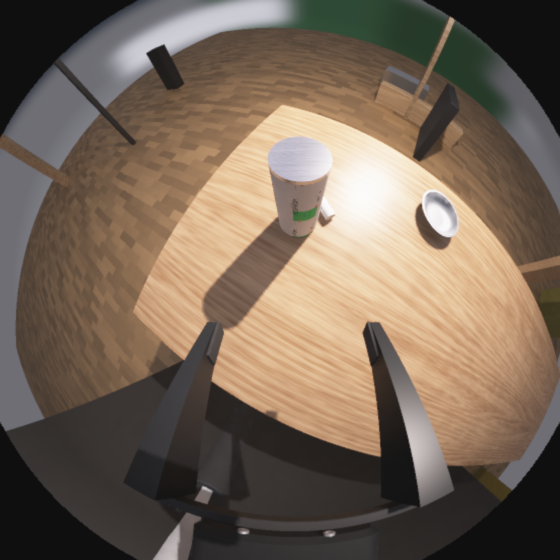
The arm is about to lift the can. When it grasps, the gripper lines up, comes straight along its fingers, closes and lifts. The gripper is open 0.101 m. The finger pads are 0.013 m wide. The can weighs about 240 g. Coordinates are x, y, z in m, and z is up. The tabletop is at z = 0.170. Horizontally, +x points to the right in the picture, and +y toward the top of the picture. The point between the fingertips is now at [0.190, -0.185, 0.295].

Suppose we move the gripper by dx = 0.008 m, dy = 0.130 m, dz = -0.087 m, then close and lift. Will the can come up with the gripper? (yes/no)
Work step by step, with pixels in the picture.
Open fingertips: [258, 212] and [338, 211]
Their height above the table: 0.038 m
Way in: clear.
The fingers overlap it by 0.039 m from their tips.
Width at the pads: 0.052 m
Once gripped, the pads press on it head-on.
Weight: about 240 g
Center of mass: [298, 196]
The pads can hold that.
Answer: yes
